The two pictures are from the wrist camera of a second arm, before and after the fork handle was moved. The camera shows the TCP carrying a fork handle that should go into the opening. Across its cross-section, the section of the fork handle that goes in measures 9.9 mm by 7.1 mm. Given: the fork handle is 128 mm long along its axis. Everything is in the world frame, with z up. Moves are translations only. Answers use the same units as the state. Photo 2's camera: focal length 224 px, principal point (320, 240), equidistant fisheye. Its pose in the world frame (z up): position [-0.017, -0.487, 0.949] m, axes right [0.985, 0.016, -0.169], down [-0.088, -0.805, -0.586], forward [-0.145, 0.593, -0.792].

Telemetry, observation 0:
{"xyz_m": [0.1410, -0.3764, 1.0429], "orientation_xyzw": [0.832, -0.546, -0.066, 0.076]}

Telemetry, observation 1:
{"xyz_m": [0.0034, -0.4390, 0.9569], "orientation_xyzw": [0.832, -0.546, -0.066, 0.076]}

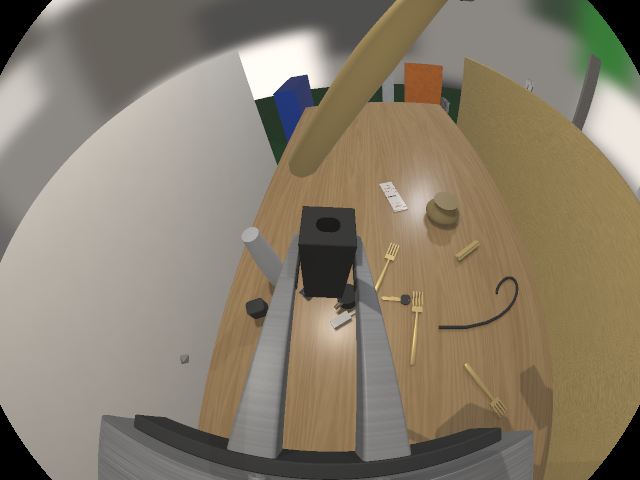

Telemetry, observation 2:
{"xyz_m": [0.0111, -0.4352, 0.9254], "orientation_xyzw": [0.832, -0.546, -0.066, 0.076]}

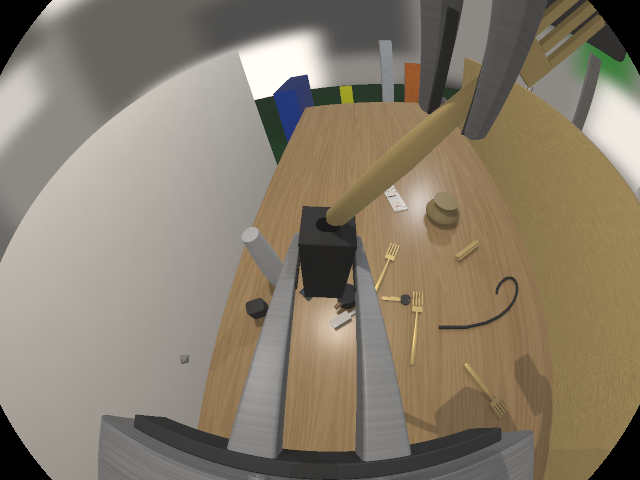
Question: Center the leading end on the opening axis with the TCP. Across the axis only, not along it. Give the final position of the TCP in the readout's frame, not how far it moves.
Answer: [0.0095, -0.4361, 0.9257]
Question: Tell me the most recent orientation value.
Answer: [0.832, -0.546, -0.066, 0.076]
